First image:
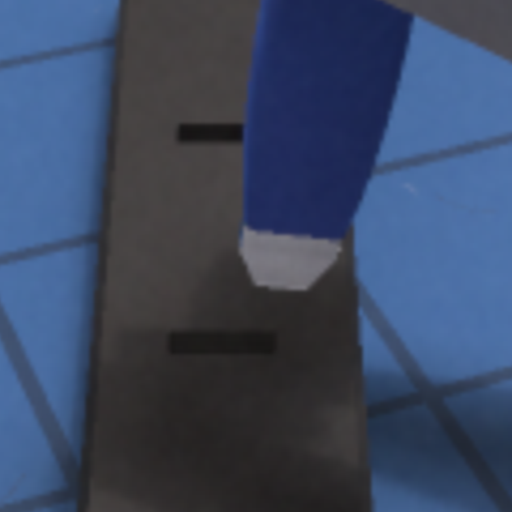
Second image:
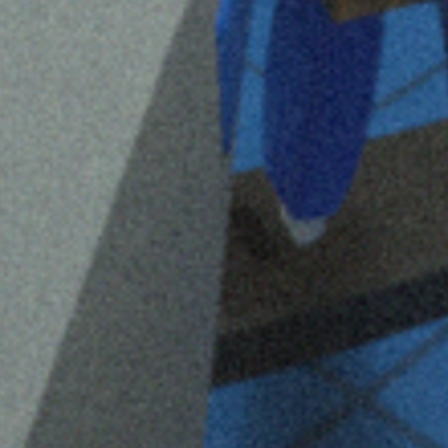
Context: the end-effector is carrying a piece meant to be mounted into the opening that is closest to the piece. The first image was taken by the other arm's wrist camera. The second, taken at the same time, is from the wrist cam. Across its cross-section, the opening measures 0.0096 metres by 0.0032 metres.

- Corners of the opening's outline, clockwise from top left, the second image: (226, 209), (252, 203), (284, 257), (257, 264)
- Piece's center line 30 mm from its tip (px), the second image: (325, 36)
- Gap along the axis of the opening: 4 mm
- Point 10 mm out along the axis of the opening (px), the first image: (220, 251)
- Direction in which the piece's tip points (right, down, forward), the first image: [-0.15, 0.68, 0.72]
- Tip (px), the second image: (294, 229)
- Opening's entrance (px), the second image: (254, 233)
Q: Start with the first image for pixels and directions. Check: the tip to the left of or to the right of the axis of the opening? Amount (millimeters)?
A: Right, 5 mm
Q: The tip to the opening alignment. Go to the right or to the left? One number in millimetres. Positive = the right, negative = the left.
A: -5
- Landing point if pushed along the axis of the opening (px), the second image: (293, 257)
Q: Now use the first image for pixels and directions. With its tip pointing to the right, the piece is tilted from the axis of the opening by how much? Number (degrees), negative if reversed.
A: -8.5
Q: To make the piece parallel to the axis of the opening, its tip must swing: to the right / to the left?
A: Right
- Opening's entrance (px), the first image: (221, 341)
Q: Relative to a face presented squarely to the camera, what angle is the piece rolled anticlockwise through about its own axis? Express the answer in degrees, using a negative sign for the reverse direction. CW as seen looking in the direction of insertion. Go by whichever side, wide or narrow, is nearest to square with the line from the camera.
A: 8.7
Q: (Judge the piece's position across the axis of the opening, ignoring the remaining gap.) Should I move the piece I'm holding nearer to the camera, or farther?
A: I should move it nearer.
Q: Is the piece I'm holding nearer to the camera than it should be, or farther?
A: It's farther than it should be.
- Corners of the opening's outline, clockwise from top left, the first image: (168, 330), (275, 329), (276, 353), (167, 354)
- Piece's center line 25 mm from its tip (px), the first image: (331, 33)
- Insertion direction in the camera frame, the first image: [0.00, 0.68, 0.73]
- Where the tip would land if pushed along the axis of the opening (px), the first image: (279, 323)
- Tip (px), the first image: (280, 284)
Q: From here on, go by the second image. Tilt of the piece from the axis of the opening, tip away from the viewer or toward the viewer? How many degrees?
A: Away, 7.7°
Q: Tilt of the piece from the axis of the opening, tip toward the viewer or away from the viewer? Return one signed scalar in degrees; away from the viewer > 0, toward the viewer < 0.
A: 7.7
